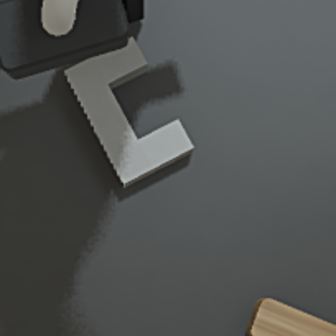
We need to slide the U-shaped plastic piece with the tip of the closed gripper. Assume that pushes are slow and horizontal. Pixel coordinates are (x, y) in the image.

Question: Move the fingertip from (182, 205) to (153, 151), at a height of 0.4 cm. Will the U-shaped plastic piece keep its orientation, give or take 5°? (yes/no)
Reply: yes
